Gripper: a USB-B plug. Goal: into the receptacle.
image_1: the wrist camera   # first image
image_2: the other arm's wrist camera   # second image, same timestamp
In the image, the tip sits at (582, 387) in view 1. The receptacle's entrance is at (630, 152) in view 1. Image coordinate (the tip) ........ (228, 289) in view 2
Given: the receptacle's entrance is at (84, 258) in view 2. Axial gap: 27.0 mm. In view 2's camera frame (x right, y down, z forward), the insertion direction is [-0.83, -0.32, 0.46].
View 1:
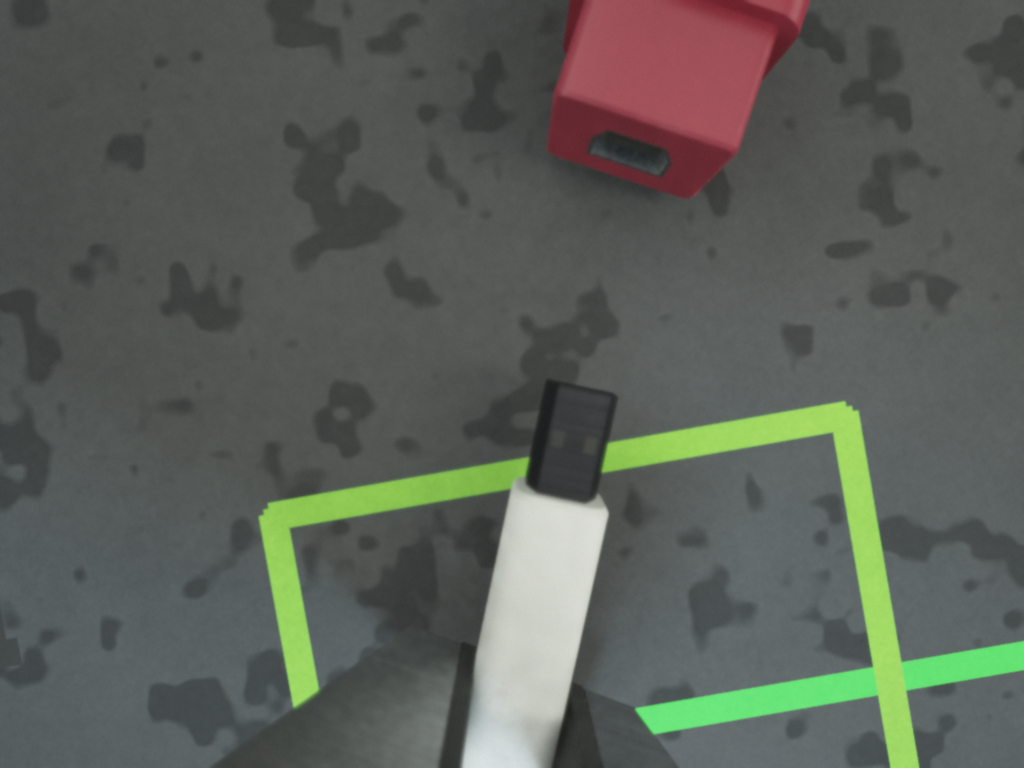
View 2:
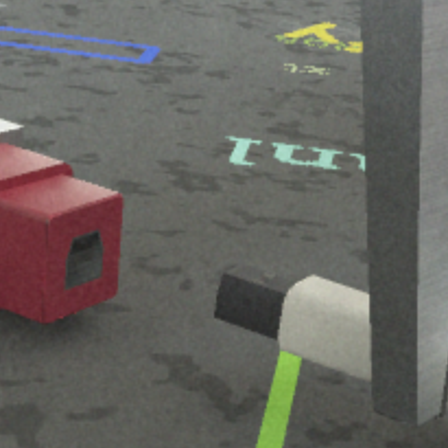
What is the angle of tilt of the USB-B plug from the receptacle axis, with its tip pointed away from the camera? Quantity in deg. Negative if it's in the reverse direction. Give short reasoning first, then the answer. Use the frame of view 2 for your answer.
Tip at (228, 289)
20 mm back along its center line: (340, 327)
If it were straight, that would be at (334, 326)
The difference has a component of 7.3 px away from the camera
At about 2.96 px/mm, that's 7.3 / 2.96 = 2.5 mm
Its back end leans asin(2.5 / 20) = 7° that way, so its tip points towards the camera
Answer: -7
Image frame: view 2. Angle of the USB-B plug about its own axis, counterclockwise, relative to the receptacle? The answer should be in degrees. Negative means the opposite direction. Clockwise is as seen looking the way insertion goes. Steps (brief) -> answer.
Across its tip, its midline runs from (225, 310) to (231, 267)
Matched to the receptacle, that would run from (225, 310) to (231, 267)
So it's rolled about 0°
Answer: 0
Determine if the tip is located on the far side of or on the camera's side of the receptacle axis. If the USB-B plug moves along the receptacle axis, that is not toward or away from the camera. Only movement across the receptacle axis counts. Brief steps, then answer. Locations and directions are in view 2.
View 2: tip at (228, 289), receptacle at (84, 258)
View 1: tip at (582, 387), receptacle at (630, 152)
Let g be the gap along the axis, d the offset away from view 2's camera, and s the offset downward in view 2
s ≈ -3.2 mm
In view 2 it looks 22.9 mm out along the axis: 0.81 g + 0.59 d = 22.9
In view 1 it looks 3.2 mm across the axis (right is positive): 0.88 d - 0.48 s = 3.2
Solving: g = 26.9 mm, d = 1.9 mm
Answer: far side
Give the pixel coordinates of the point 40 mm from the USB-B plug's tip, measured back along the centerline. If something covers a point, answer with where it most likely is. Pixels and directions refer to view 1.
(508, 727)
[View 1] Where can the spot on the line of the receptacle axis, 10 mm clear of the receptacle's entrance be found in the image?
(602, 236)
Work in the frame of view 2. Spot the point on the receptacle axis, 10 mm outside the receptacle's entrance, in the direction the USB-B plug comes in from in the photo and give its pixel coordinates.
(131, 275)
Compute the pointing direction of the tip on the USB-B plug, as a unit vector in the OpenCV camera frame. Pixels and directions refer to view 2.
[-0.88, -0.33, 0.35]
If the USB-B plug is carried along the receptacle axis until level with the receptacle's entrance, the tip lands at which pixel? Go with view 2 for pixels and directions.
(97, 242)
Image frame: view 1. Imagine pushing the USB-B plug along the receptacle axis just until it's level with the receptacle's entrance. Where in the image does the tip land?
(659, 155)
